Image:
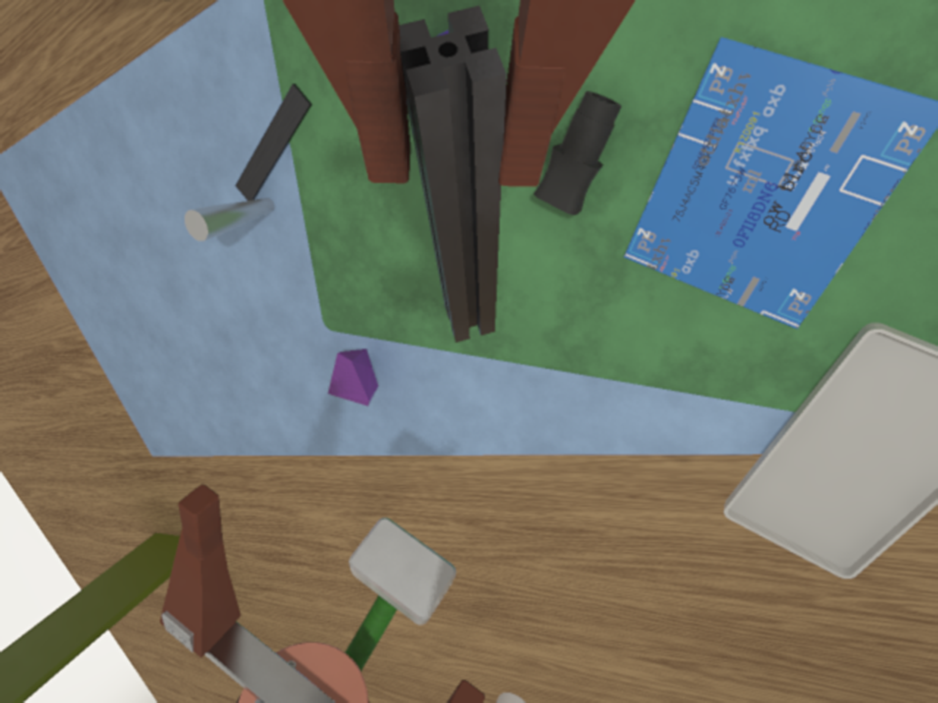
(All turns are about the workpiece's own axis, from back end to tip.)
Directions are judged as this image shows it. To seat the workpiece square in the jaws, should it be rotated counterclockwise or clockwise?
Clockwise

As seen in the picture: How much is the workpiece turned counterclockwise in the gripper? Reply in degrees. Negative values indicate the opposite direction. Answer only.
16.4

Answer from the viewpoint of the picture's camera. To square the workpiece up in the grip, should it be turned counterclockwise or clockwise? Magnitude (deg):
Clockwise, 16.4°

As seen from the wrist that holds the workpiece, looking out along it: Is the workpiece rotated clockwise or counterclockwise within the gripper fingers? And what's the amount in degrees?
Counterclockwise, 16.4°
